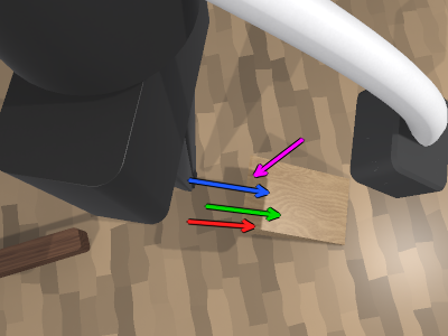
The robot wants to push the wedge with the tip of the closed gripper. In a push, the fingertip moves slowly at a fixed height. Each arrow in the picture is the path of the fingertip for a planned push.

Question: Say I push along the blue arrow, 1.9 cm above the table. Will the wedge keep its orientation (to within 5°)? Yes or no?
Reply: Yes
